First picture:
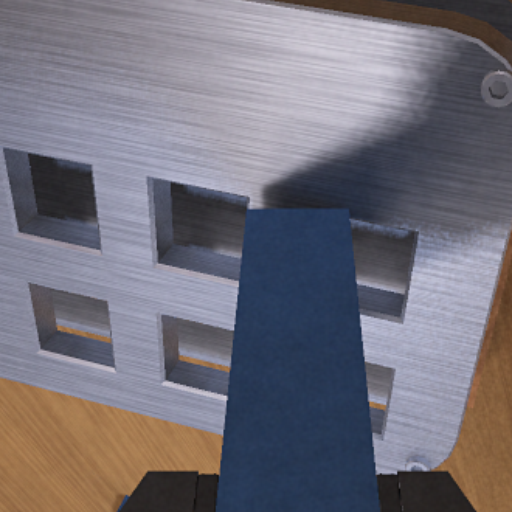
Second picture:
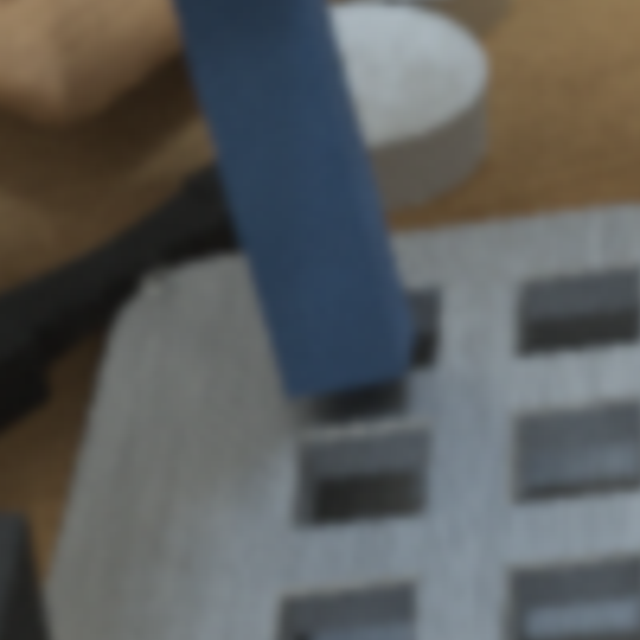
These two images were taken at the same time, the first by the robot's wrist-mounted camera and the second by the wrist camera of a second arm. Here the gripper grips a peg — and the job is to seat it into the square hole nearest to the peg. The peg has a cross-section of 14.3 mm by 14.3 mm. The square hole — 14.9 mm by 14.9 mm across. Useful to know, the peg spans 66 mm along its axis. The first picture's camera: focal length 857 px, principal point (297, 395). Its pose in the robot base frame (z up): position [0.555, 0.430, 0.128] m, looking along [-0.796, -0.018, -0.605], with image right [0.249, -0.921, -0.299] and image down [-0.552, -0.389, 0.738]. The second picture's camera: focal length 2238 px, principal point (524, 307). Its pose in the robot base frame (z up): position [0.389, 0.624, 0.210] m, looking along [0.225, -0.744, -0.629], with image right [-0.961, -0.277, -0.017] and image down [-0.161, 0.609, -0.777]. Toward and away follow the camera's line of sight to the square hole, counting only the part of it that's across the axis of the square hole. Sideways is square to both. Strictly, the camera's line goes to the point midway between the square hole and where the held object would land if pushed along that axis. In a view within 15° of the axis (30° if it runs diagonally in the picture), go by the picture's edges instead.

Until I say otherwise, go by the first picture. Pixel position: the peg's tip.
(297, 254)

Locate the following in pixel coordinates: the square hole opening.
(357, 268)

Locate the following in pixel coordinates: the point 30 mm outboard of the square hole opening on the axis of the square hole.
(296, 396)

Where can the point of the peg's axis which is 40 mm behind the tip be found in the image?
(297, 436)

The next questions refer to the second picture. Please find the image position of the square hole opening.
(377, 332)

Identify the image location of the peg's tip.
(351, 364)

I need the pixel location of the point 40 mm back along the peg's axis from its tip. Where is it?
(263, 44)

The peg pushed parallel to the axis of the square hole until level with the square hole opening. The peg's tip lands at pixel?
(356, 380)

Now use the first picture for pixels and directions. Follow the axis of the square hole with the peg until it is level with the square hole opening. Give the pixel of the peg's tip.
(302, 245)

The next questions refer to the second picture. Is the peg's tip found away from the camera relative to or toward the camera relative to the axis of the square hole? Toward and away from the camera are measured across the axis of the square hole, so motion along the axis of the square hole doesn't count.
toward

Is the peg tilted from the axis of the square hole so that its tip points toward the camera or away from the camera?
toward

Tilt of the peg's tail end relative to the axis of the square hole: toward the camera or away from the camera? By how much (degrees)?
away, 17°

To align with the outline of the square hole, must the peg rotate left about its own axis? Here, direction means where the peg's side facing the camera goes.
yes

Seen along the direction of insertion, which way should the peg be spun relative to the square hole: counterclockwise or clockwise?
It should be spun clockwise.
